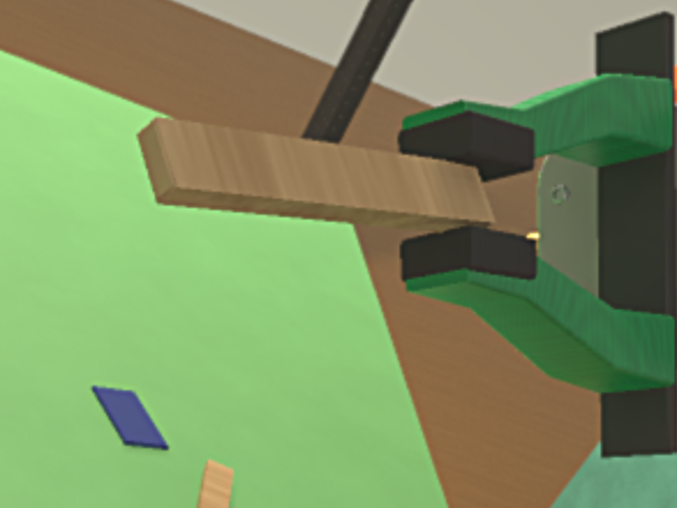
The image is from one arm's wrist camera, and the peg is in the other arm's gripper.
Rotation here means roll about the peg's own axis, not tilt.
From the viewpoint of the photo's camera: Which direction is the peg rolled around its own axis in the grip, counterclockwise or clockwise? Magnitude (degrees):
Counterclockwise, 18°

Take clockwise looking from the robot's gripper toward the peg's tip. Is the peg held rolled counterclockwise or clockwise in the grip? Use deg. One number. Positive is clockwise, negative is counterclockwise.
18

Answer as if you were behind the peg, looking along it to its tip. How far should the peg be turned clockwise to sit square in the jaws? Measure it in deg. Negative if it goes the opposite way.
-18

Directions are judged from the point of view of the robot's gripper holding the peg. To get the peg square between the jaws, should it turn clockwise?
No

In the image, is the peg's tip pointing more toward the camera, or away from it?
Toward
